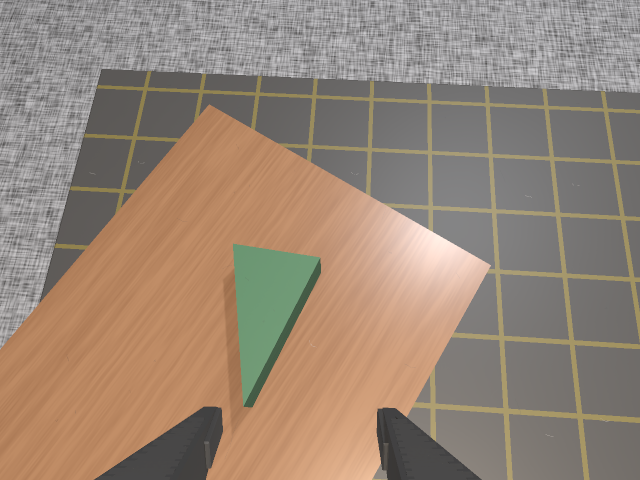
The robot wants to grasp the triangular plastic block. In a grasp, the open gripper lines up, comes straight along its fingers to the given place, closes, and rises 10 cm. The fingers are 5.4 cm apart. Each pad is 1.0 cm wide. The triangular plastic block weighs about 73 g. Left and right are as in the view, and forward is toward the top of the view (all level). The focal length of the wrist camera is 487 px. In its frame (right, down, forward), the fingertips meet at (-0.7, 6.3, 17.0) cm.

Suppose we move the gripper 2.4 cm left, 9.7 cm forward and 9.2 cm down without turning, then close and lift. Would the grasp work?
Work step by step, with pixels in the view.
Open fingertips: (224, 245) and (314, 245)
Their height above the table: 3.8 cm
Way in: clear.
Between the pads: nothing. They close 0.3 cm short of it.
Answer: No.

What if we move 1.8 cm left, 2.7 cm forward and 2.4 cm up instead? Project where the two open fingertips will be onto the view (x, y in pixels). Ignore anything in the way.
(159, 329) and (325, 330)

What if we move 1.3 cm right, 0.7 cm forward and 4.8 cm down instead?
(274, 401) and (394, 402)

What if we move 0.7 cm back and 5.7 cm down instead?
(246, 435) and (365, 436)

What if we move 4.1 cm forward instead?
(229, 304) and (372, 305)

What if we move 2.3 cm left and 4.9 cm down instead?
(194, 418) and (315, 419)

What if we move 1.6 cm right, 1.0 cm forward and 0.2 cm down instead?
(270, 390) and (420, 391)

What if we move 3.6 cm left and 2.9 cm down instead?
(149, 418) and (282, 419)

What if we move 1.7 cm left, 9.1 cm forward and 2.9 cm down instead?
(212, 213) and (326, 213)
